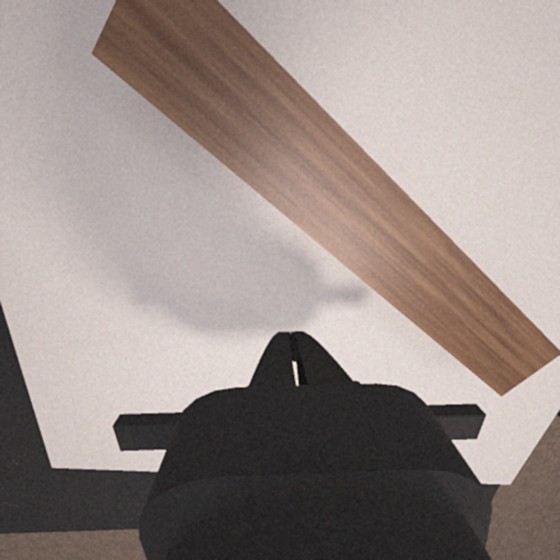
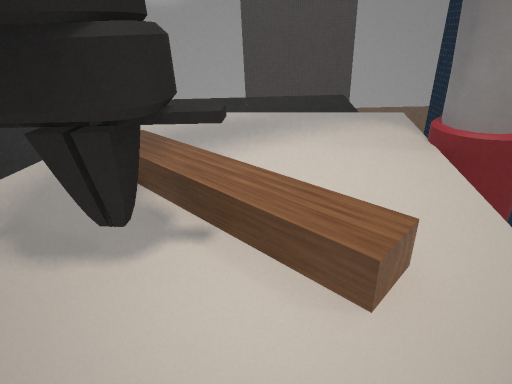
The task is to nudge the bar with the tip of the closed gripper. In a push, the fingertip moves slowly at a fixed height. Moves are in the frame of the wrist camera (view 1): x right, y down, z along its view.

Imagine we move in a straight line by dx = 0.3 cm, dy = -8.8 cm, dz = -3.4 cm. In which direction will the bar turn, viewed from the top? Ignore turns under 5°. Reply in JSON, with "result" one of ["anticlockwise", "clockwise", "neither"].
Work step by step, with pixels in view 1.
The push goes from (290, 336) to (300, 157).
In view 1, it goes mostly up.
The center of mass is at (370, 232).
The push's line passes left of the center of mass.
Pushing up, left of the center of mass, turns it clockwise.
Answer: {"result": "clockwise"}
